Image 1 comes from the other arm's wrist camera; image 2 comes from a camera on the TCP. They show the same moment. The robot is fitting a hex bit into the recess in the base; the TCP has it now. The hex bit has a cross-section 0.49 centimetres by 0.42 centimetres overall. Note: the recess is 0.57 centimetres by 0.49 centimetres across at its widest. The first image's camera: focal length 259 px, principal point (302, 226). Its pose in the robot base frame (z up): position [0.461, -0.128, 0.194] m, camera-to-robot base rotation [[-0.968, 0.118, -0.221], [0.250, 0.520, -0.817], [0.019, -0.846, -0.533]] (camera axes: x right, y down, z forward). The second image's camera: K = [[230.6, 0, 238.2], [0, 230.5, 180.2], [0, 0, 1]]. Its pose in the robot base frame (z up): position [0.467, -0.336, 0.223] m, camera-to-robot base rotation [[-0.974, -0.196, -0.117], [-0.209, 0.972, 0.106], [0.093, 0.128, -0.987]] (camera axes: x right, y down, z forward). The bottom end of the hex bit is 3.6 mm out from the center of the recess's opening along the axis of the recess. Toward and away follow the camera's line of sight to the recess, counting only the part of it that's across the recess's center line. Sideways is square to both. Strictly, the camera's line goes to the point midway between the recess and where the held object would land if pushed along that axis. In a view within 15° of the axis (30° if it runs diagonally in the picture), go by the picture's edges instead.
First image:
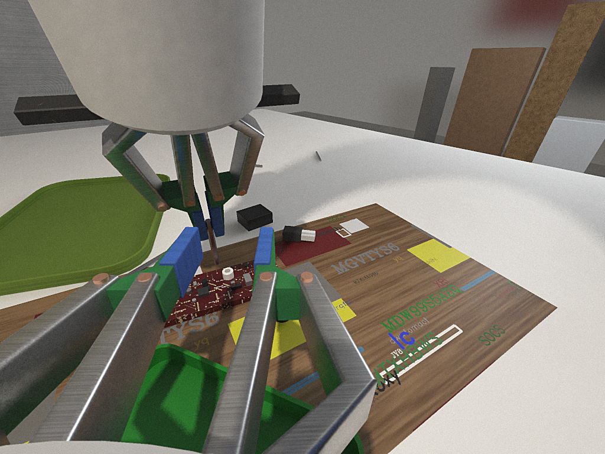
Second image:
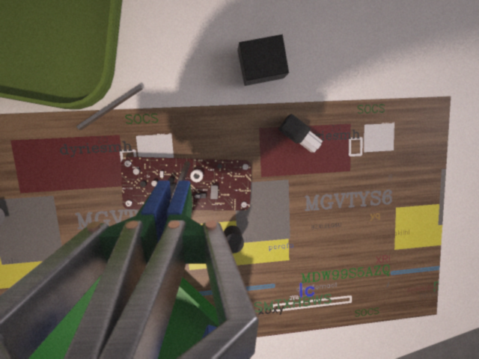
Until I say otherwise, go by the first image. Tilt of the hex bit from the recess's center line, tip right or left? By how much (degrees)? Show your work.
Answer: Tip at (217, 262)
50 mm back along its center line: (209, 228)
If it were straight, that would be at (207, 214)
The difference has a component of 0.0 px left
At about 1.36 px/mm, that's 0.0 / 1.36 = 0.0 mm
Its rear end leans asin(0.0 / 50) = 0° that way
Answer: 0°
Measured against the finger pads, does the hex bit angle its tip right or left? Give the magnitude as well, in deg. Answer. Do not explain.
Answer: 0°
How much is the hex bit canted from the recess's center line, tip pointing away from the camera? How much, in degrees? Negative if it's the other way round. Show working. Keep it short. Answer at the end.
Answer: If it were straight, the hex bit would be seen about 52° from end-on
It's seen about 31° from end-on
Its rear end leans 52 - 31 = 21° towards the camera, so its tip points away from the camera
Answer: 21
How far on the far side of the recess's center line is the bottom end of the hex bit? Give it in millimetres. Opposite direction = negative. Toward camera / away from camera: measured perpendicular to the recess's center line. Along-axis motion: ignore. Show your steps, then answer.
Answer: Tip at (217, 262), recess at (227, 270)
Gap along the axis ≈ 3.6 mm
Pushed straight in, it lands at (217, 265)
Its miss has a component of 6.9 px away from the camera
Scale that way ≈ 0.71 px/mm
Offset = 6.9 / 0.71 = 9.7 mm
Answer: 9.7
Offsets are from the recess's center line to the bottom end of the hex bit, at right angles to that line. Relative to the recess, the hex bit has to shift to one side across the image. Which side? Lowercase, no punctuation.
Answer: right
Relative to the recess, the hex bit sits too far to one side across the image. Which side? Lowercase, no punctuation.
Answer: left
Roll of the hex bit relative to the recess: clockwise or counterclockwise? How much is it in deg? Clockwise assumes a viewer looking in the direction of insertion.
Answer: Hard to tell from this view: somewhere between 16° clockwise and 23° counterclockwise. A closer look or another angle would help.
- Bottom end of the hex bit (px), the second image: (187, 163)
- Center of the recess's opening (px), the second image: (196, 176)
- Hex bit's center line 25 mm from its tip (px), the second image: (182, 178)
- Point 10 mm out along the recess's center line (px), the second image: (195, 177)
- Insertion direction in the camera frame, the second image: [-0.09, -0.13, 0.99]
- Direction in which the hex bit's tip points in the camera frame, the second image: [-0.05, -0.46, 0.88]
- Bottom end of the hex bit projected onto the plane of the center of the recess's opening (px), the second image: (187, 163)
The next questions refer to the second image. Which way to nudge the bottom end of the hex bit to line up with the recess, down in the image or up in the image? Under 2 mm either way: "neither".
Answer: Down
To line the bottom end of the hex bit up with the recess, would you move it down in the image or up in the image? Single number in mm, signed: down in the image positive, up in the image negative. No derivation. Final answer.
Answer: 10.4
